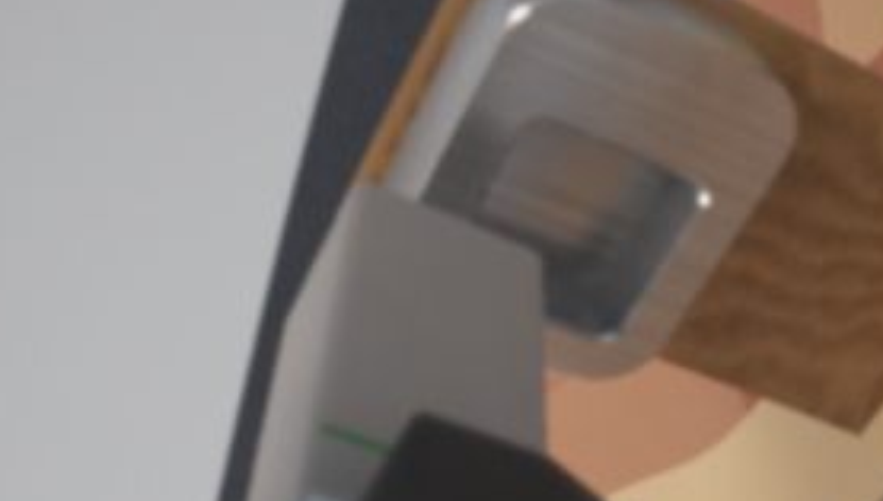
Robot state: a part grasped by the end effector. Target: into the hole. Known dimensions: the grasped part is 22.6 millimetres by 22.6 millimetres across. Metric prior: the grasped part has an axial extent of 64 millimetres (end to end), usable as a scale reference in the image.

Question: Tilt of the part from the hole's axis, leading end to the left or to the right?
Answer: right

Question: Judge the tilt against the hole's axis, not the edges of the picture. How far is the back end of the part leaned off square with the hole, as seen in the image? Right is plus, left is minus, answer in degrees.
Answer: -7°

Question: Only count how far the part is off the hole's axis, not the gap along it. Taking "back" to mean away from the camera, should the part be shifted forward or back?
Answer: back

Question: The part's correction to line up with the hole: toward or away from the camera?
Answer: Away

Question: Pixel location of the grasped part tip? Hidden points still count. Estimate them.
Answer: (411, 291)

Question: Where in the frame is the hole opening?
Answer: (575, 235)

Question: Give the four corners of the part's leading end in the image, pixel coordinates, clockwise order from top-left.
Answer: (360, 180), (540, 255), (456, 393), (288, 328)

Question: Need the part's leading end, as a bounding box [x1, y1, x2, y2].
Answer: [288, 180, 540, 393]

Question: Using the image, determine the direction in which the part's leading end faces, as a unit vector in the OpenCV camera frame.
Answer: [0.02, -0.71, 0.70]

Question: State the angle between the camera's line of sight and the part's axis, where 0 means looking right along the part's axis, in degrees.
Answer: 34

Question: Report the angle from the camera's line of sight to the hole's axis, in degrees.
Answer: 32

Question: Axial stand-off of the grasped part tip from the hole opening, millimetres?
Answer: 12.4 mm

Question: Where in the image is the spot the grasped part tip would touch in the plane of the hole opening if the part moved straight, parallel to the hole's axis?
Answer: (403, 236)
